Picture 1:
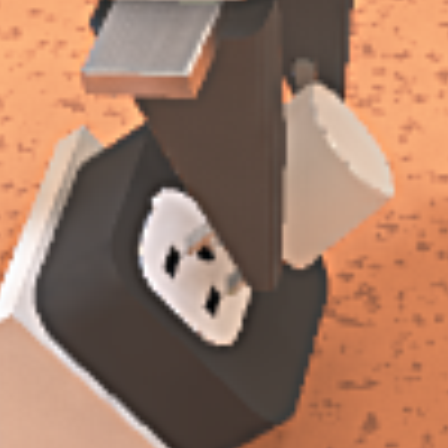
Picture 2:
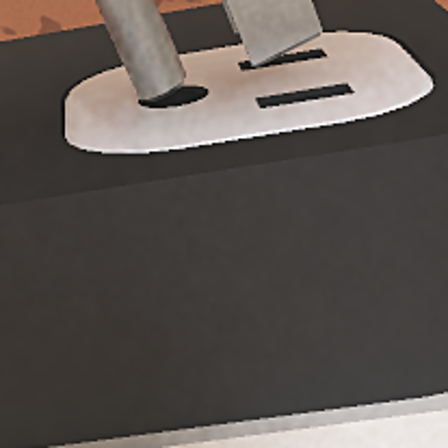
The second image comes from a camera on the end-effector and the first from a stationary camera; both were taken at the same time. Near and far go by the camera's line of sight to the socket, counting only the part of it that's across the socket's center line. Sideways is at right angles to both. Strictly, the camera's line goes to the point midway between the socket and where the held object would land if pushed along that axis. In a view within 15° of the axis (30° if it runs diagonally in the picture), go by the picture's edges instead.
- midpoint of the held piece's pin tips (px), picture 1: (206, 256)
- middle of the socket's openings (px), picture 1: (197, 266)
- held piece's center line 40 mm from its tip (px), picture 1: (352, 140)
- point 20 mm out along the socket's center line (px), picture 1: (267, 224)
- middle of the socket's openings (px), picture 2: (236, 86)
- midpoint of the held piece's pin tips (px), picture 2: (223, 61)
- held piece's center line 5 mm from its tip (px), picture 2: (202, 9)
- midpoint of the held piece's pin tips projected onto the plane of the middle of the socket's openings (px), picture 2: (225, 89)
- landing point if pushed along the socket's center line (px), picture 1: (197, 262)
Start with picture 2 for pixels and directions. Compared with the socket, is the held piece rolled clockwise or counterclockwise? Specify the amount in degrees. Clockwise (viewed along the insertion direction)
0 degrees
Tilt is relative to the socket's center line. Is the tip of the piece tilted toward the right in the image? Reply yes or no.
yes
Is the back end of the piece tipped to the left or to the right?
left
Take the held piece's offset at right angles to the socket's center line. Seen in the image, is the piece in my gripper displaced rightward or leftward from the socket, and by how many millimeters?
Leftward, 1.0 mm
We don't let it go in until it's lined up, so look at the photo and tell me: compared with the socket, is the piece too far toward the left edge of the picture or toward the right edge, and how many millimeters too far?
Toward the left edge, 1.0 mm
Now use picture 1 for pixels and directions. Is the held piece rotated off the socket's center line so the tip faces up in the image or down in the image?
down
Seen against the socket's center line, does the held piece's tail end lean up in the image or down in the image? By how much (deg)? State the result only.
up, 7 degrees
